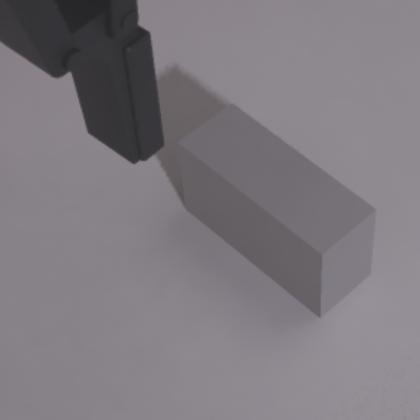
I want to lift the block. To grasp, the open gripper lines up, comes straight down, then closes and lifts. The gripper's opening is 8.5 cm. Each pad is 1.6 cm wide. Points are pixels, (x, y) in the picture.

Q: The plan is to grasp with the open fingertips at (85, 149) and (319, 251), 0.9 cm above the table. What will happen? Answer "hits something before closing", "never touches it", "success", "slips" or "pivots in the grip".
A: hits something before closing
